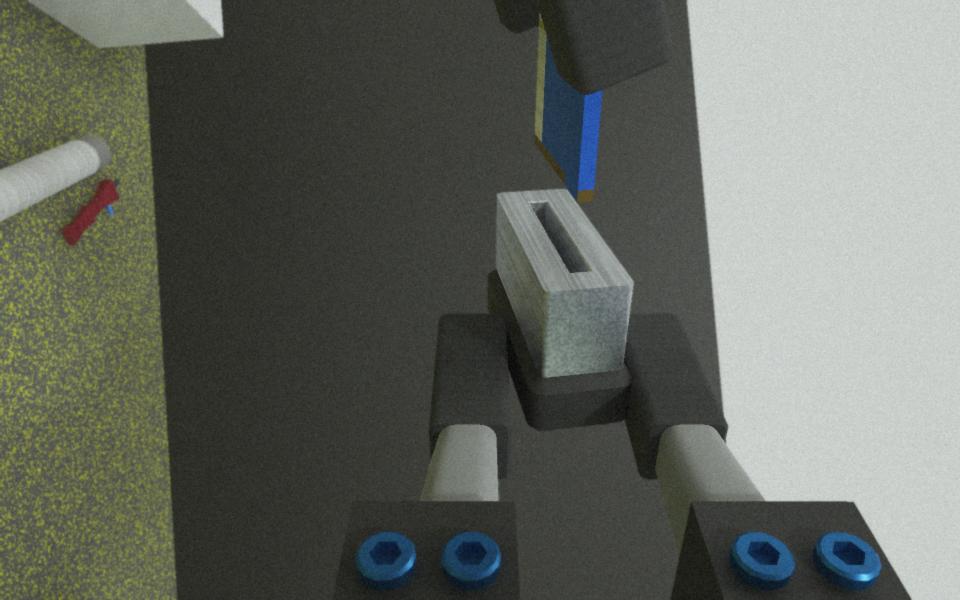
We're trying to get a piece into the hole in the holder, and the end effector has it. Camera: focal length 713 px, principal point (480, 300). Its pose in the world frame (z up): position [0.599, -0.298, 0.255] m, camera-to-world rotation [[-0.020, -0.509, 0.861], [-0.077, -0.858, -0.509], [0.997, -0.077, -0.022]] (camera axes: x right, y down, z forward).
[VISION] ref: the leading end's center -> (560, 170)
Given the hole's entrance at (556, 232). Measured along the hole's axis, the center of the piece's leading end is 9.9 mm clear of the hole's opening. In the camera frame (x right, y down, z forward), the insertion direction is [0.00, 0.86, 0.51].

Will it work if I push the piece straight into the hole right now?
Yes. It's lined up and straight, so slide it straight in.

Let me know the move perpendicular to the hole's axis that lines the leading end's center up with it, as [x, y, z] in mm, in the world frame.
[0.0, 0.0, 0.0]

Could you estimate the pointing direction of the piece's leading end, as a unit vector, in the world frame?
[0.00, -1.00, -0.08]

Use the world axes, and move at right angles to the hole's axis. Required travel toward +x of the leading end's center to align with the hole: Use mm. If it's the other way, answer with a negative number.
0.0

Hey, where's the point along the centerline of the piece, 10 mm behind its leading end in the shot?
(564, 100)

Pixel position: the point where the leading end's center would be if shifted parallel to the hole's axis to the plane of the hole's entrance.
(556, 232)

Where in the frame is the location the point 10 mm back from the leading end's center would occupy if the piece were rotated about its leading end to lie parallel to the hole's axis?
(564, 100)
